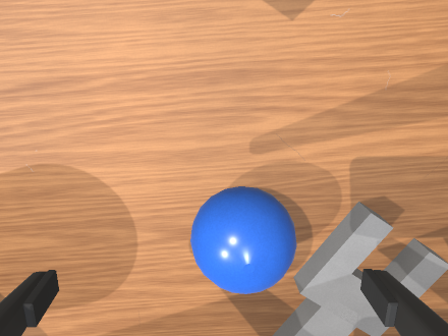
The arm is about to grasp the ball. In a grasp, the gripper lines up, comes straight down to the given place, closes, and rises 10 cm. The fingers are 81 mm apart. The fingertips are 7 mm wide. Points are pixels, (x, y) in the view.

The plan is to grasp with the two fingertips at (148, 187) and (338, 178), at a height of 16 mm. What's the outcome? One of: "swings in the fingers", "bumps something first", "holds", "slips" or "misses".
slips
